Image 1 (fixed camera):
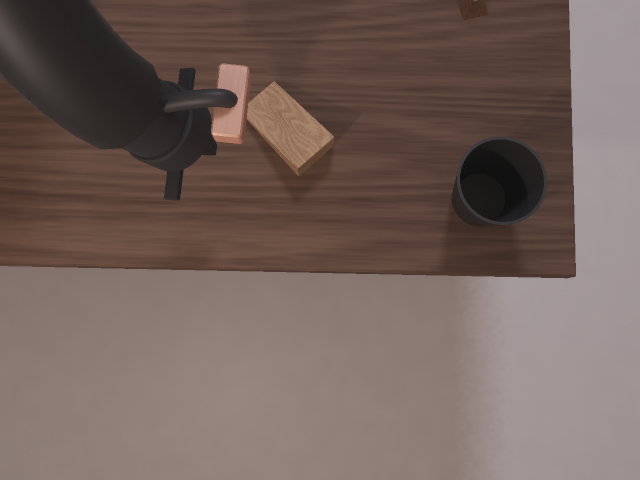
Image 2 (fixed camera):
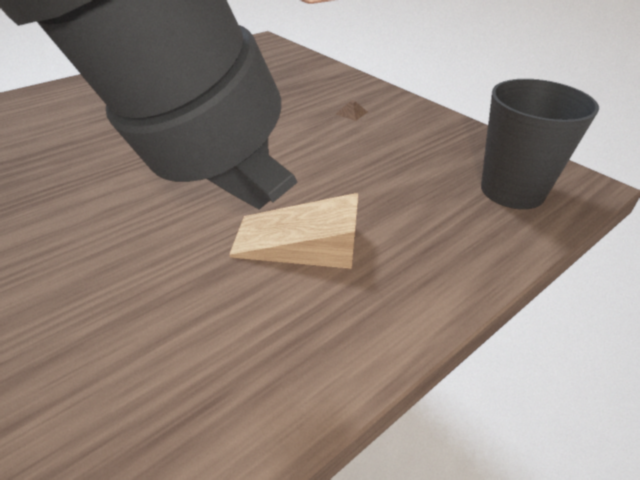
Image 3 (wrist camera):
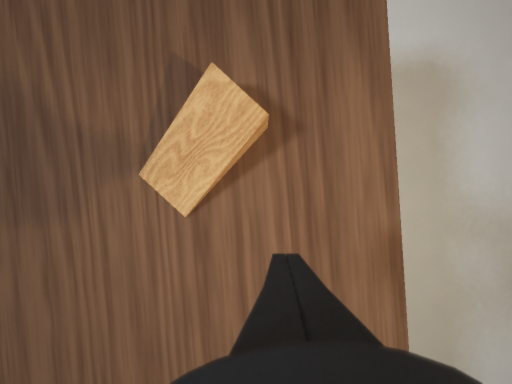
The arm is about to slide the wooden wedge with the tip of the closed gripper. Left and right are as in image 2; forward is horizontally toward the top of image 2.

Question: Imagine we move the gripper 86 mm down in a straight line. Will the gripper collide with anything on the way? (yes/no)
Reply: no
